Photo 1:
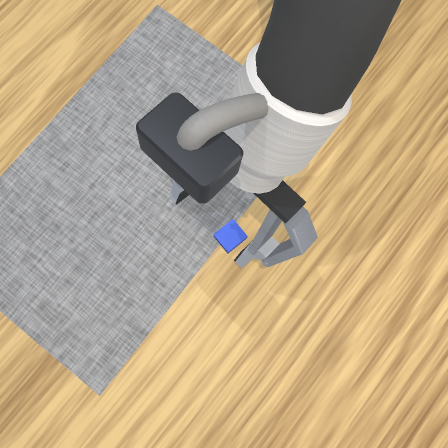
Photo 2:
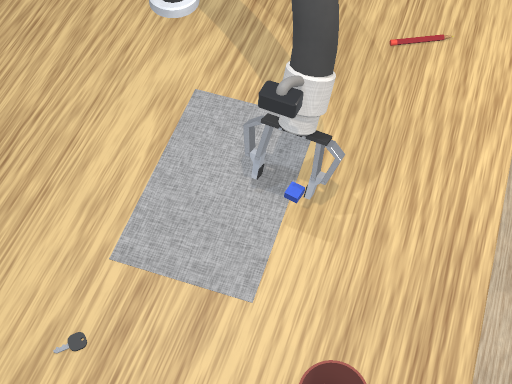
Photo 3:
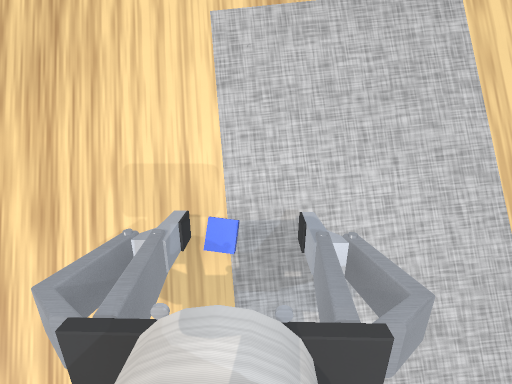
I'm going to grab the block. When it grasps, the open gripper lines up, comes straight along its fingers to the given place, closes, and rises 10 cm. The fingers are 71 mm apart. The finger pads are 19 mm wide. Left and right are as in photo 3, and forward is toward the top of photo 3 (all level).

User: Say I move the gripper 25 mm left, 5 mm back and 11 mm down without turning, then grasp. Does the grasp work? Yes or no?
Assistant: Yes

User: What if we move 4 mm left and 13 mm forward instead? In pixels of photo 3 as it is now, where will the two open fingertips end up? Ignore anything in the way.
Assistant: (185, 204) and (292, 206)

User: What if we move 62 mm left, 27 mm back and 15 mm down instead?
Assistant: (107, 262) and (207, 264)
